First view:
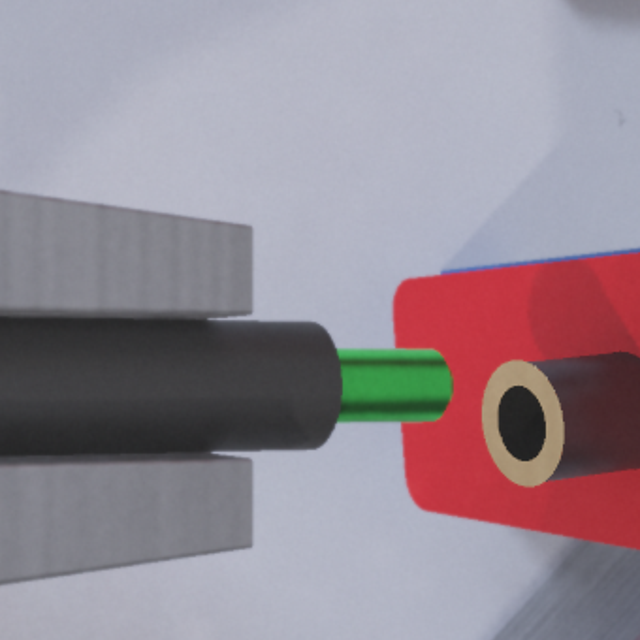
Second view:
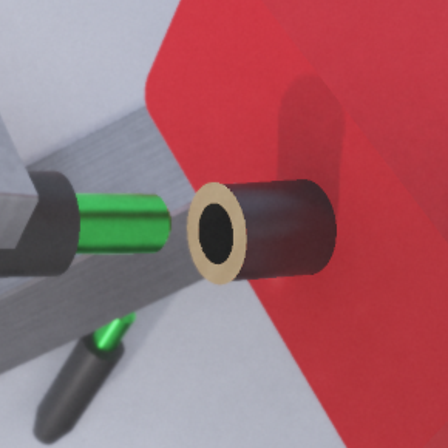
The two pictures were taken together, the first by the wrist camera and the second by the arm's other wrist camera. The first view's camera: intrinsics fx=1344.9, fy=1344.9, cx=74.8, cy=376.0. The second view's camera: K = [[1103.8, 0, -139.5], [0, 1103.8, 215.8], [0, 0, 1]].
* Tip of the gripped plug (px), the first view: [438, 385]
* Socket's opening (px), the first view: [521, 423]
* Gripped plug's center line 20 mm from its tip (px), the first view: [195, 386]
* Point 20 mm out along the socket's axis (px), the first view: [294, 451]
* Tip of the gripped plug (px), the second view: [159, 223]
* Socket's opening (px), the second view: [215, 233]
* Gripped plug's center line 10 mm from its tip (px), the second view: [63, 223]
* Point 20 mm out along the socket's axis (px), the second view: [25, 247]
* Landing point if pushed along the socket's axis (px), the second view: [237, 217]
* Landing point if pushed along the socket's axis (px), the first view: [529, 375]
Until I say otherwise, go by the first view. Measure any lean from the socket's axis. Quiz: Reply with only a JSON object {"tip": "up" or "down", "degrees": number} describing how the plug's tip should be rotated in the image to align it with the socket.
{"tip": "up", "degrees": 5}
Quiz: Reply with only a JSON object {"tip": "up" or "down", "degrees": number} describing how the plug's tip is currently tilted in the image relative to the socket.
{"tip": "down", "degrees": 5}
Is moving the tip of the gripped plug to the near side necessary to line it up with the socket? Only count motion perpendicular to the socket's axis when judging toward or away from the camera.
No
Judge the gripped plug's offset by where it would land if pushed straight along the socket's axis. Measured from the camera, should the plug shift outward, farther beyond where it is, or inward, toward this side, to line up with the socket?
Outward
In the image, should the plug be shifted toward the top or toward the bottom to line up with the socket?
Toward the bottom
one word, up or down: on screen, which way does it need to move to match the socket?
down
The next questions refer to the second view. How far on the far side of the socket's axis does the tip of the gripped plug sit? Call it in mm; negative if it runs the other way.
-4
